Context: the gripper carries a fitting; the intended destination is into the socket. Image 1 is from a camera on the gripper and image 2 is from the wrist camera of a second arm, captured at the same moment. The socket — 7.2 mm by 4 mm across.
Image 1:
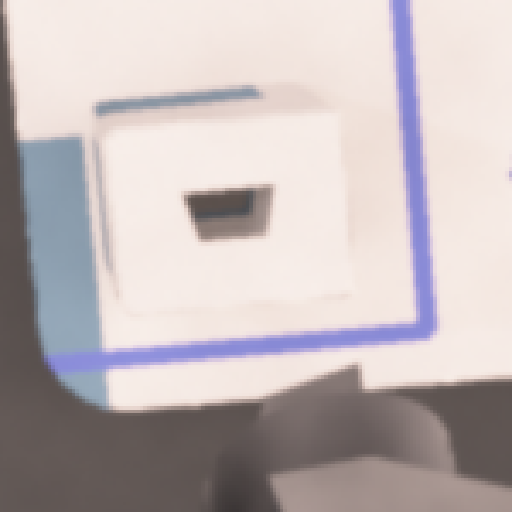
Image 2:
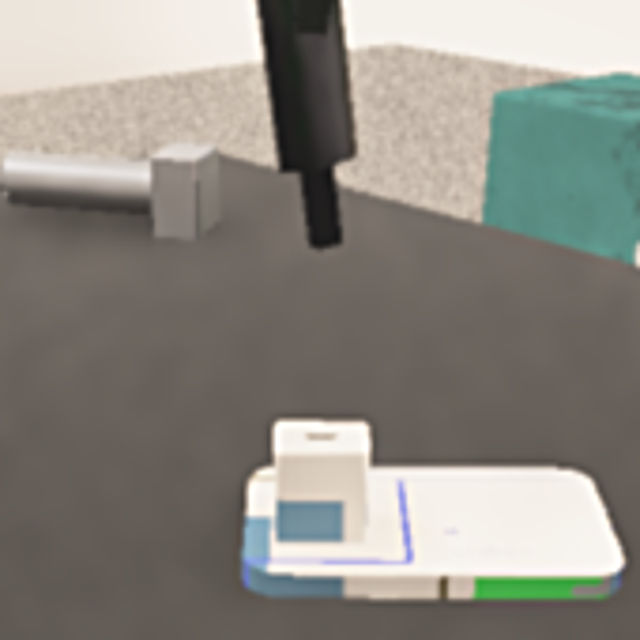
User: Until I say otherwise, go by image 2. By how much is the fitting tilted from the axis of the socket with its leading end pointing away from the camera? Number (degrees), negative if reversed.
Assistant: 2.9
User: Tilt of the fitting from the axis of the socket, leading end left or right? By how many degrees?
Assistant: 8.2° right
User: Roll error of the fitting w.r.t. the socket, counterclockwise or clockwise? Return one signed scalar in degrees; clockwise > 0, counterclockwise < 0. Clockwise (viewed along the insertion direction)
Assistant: -17.8
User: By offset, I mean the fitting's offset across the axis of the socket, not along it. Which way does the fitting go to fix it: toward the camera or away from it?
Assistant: Away from the camera, 5.7 mm.
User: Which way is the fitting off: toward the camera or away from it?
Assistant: Toward the camera, 5.7 mm.
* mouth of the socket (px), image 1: (230, 213)
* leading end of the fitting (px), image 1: (321, 401)
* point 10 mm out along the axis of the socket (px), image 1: (247, 236)
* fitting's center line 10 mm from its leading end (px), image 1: (324, 455)
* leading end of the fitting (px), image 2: (328, 245)
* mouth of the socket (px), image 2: (321, 436)
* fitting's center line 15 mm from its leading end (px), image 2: (317, 151)
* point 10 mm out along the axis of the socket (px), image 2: (322, 385)
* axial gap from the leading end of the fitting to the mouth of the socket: 36.6 mm
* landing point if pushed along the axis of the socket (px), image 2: (324, 448)
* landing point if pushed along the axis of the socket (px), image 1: (245, 285)
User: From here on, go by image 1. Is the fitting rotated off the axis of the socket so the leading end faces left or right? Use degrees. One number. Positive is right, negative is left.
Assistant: 7.9
